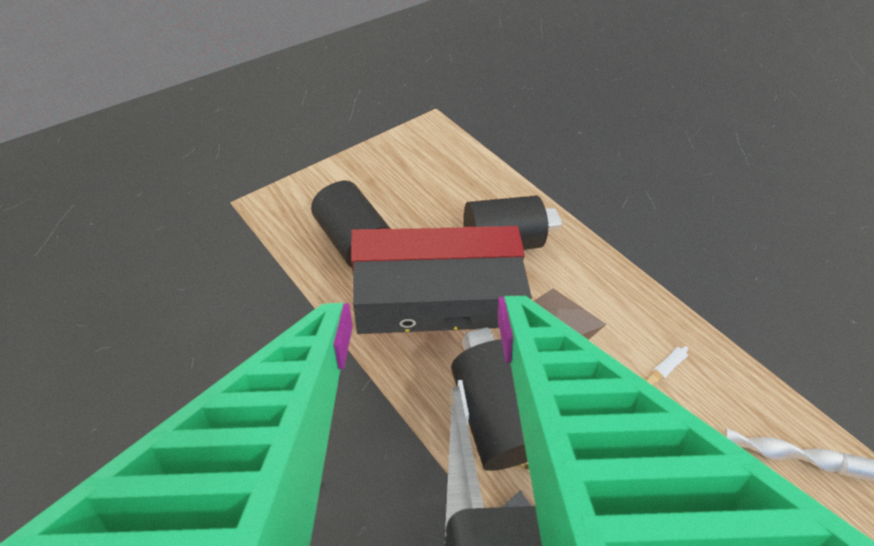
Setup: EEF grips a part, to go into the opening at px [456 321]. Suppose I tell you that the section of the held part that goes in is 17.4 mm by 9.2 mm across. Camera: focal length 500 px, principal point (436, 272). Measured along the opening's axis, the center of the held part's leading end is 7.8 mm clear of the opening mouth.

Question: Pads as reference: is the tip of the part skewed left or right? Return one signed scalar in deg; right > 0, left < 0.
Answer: -11

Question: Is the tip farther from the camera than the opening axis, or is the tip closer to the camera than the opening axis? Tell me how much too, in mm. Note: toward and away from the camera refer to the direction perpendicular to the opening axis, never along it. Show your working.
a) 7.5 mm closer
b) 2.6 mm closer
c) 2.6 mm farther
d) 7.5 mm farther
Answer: Tip at (476, 333), opening at (456, 321)
Gap along the axis ≈ 7.8 mm
Pushed straight in, it lands at (474, 321)
Its miss has a component of 2.3 px farther from the camera
Scale that way ≈ 0.89 px/mm
Offset = 2.3 / 0.89 = 2.6 mm
Answer: c

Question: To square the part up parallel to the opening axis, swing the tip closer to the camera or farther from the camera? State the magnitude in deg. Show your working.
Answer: Tip at (476, 333)
50 mm back along its center line: (508, 418)
If it were straight, that would be at (489, 421)
The difference has a component of 0.9 px farther from the camera
At about 0.68 px/mm, that's 0.9 / 0.68 = 1.3 mm
Its tail end leans asin(1.3 / 50) = 1° that way, so its tip points closer to the camera
Answer: 1 degree farther

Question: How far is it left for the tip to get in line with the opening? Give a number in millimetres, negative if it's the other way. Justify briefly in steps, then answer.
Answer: Tip at (476, 333), opening at (456, 321)
Gap along the axis ≈ 7.8 mm
Pushed straight in, it lands at (474, 321)
Its miss has a component of 17.8 px right
Scale that way ≈ 1.78 px/mm
Offset = 17.8 / 1.78 = 10.0 mm
Answer: 10.0
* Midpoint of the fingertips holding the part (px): (501, 389)
